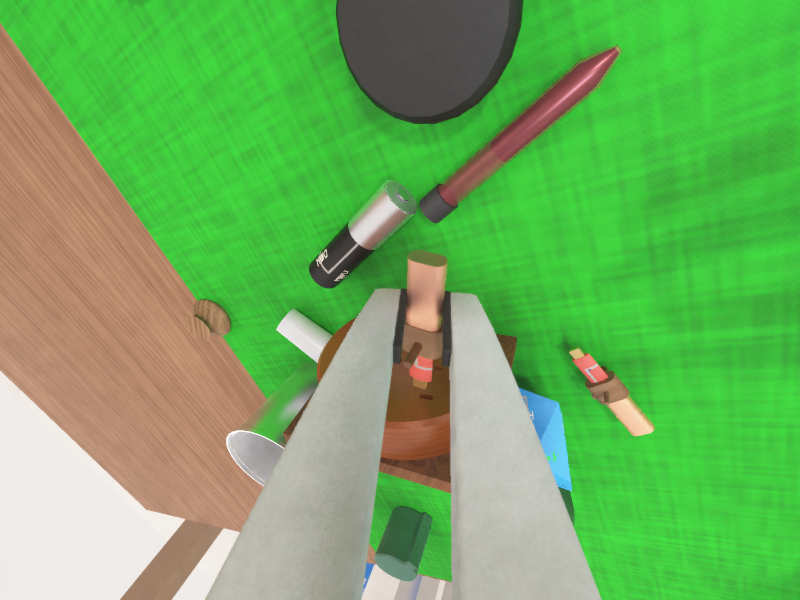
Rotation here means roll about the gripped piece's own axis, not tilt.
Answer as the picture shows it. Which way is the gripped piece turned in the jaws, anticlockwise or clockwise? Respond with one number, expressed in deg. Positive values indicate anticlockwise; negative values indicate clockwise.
-19
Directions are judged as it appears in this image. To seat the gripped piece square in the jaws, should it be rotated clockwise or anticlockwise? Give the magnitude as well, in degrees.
anticlockwise, 19 deg
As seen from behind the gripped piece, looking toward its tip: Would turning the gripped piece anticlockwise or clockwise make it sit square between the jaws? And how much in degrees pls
anticlockwise, 19 deg
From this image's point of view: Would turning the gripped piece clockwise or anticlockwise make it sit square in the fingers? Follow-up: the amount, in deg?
anticlockwise, 19 deg
